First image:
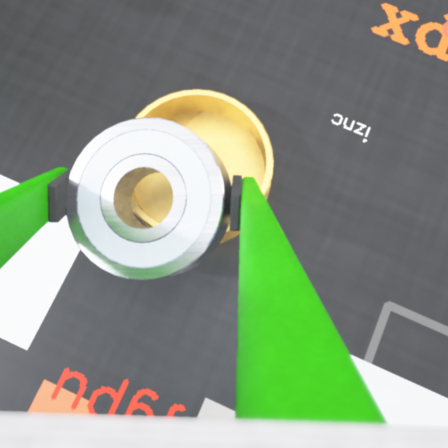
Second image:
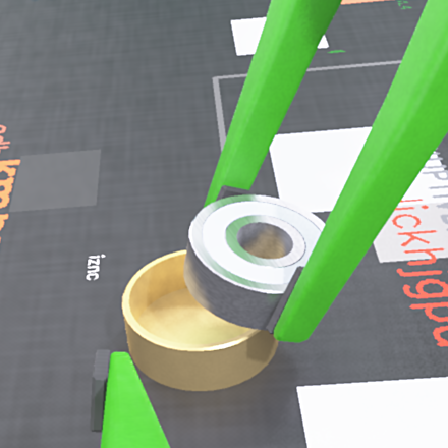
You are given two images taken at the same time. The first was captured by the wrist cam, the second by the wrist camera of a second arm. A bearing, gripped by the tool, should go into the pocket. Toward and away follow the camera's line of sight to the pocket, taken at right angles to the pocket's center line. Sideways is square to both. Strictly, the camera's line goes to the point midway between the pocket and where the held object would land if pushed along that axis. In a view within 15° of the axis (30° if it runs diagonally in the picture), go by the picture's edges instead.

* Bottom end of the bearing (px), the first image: (158, 200)
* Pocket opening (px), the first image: (195, 160)
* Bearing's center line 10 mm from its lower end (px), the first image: (144, 198)
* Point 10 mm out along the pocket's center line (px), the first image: (191, 148)
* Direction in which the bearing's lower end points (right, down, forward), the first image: [0.11, 0.12, 0.99]
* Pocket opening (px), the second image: (200, 295)
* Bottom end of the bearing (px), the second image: (255, 278)
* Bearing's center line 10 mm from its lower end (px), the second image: (264, 244)
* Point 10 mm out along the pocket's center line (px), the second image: (197, 261)
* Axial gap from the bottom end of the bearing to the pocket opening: 5.7 mm
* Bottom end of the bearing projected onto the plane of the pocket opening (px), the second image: (255, 297)
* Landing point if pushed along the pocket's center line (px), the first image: (162, 206)
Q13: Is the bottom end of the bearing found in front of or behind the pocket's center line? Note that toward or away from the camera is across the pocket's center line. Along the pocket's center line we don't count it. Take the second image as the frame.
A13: In front
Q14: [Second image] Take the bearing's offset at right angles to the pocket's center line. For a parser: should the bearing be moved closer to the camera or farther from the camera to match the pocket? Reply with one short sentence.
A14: It should be moved farther from the camera.
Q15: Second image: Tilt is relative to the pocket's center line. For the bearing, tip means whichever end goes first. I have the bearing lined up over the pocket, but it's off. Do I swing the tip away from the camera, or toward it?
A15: Toward the camera.
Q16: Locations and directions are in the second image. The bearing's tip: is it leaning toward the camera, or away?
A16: away
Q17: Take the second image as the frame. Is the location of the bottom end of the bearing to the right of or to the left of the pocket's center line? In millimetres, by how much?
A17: Right, 13.0 mm
